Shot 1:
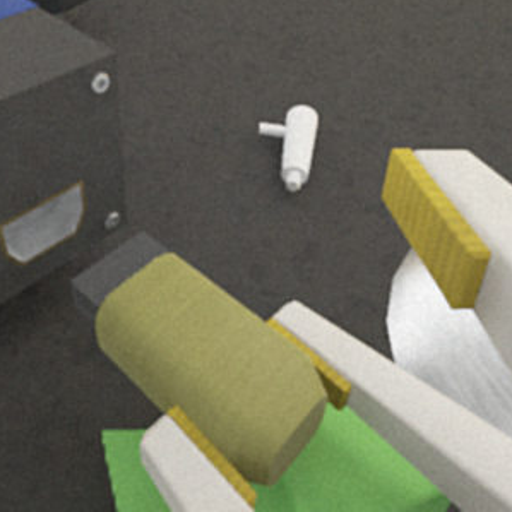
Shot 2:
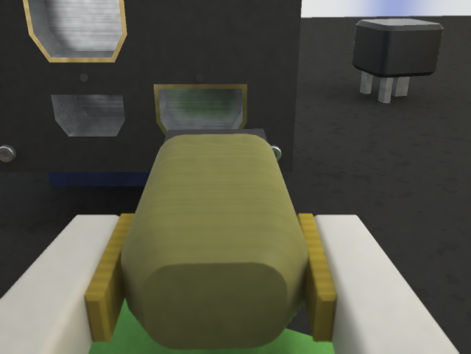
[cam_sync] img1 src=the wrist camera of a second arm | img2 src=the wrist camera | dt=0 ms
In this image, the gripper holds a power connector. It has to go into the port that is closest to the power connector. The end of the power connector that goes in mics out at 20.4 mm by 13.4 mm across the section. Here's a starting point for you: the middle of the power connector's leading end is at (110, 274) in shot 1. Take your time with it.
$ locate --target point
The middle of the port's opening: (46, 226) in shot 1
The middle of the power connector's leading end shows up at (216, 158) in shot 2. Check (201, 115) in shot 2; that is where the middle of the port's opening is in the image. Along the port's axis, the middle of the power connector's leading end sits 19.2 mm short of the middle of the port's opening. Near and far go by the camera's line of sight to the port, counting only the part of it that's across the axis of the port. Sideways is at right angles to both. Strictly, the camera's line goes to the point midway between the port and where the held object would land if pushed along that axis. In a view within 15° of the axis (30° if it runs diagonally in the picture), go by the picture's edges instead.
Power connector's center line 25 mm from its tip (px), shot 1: (189, 344)
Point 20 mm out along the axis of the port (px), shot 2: (195, 143)
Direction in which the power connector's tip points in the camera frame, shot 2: [-0.04, -0.38, 0.93]
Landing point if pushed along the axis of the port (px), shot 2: (219, 130)
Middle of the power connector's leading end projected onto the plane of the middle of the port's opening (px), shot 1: (63, 228)
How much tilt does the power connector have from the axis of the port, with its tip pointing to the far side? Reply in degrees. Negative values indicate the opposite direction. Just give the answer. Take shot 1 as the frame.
1.5
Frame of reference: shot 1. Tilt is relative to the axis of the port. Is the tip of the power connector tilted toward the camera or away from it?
away
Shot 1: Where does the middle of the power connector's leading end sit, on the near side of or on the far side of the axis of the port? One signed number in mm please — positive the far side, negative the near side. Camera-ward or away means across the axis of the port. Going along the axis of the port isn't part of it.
5.3
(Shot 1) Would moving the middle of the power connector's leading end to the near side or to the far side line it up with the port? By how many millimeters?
5.3 mm to the near side
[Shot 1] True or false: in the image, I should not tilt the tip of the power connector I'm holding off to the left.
True
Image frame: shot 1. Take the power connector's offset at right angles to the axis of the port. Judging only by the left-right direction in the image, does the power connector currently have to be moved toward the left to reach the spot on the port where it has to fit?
Yes
